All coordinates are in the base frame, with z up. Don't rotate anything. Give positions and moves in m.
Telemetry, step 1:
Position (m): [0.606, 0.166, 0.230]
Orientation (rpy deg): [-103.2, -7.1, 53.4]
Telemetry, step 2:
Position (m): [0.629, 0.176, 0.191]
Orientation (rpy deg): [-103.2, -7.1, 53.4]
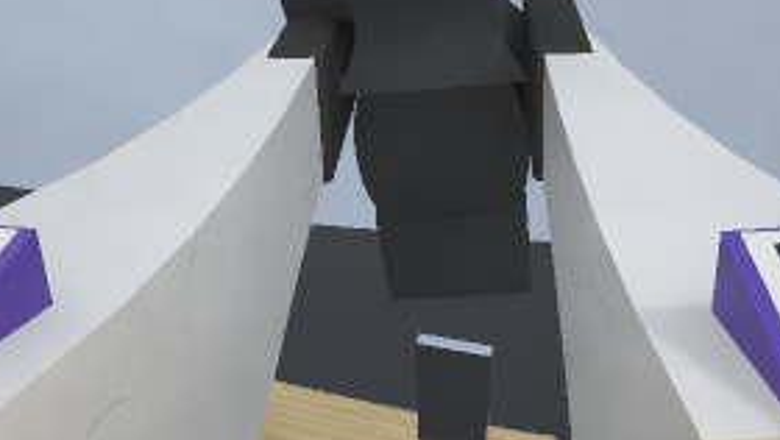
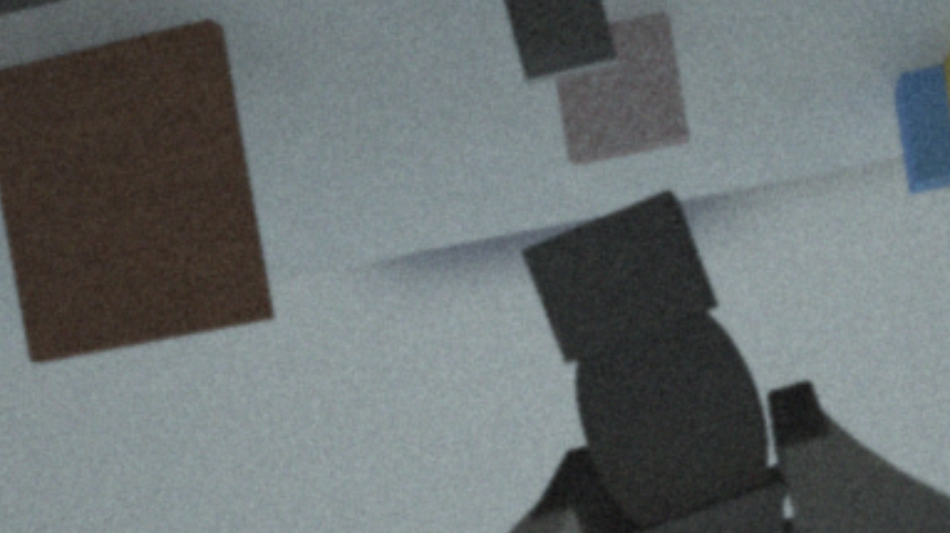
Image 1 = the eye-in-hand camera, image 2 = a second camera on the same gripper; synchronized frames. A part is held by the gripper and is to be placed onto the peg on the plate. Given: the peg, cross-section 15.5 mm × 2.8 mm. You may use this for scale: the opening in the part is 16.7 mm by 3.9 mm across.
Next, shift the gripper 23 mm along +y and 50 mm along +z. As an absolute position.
[0.629, 0.199, 0.241]
